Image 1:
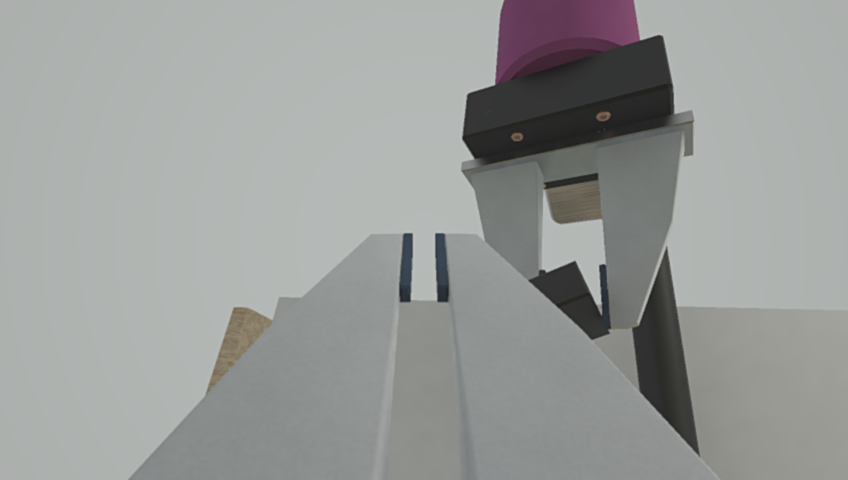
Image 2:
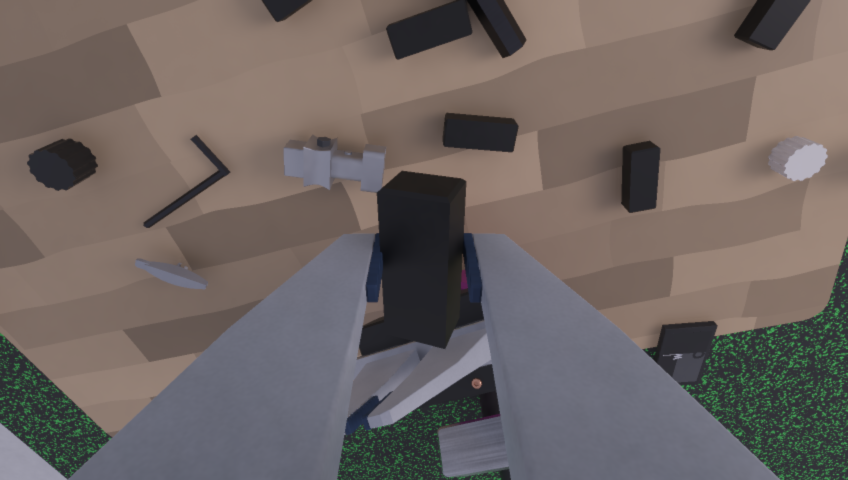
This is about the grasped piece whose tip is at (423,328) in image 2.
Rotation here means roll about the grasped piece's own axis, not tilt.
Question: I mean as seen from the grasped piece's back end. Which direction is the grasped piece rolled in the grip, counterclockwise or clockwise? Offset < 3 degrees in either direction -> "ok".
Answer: Clockwise
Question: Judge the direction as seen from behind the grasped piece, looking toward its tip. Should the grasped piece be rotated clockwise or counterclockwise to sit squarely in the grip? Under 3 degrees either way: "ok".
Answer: Counterclockwise
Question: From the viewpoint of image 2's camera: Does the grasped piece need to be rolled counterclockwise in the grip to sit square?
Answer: Yes
